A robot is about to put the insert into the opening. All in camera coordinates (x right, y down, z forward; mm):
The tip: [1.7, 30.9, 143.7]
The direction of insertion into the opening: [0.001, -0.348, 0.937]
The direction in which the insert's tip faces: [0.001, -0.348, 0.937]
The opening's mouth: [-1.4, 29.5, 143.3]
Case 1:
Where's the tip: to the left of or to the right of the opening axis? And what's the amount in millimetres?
right, 3.1 mm
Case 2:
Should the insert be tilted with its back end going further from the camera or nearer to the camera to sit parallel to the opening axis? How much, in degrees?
0°
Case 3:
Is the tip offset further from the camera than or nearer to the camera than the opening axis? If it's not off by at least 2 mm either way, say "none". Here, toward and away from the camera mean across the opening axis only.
none
